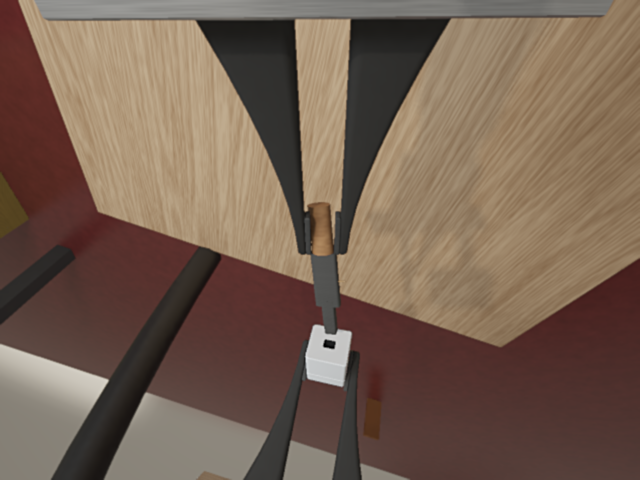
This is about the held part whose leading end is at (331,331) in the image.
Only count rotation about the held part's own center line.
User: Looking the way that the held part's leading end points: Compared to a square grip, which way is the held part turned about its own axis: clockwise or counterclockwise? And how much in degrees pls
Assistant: Clockwise, 14°
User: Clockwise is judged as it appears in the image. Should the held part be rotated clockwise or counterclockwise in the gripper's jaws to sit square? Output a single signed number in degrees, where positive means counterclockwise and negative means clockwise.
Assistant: +14
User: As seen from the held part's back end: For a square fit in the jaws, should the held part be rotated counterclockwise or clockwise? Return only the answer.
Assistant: Counterclockwise
